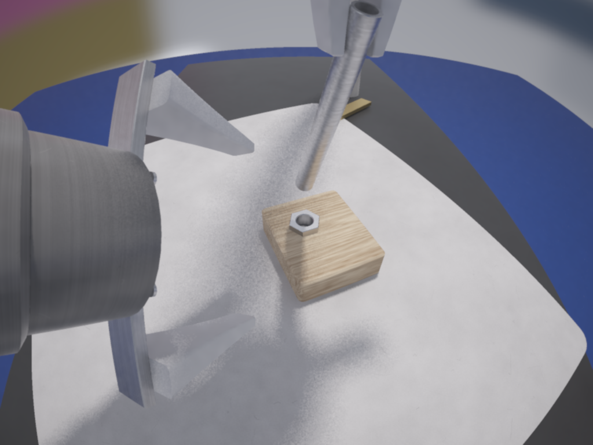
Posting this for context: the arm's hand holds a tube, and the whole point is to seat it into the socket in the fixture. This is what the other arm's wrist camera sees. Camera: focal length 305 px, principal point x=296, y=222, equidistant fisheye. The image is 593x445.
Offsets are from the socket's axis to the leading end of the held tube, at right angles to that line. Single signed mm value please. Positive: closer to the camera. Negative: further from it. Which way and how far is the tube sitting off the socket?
-3
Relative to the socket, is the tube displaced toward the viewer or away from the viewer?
Away from the viewer
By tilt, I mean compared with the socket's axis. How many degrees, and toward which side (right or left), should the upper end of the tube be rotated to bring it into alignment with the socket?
9° to the left
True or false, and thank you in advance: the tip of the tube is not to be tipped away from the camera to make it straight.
True
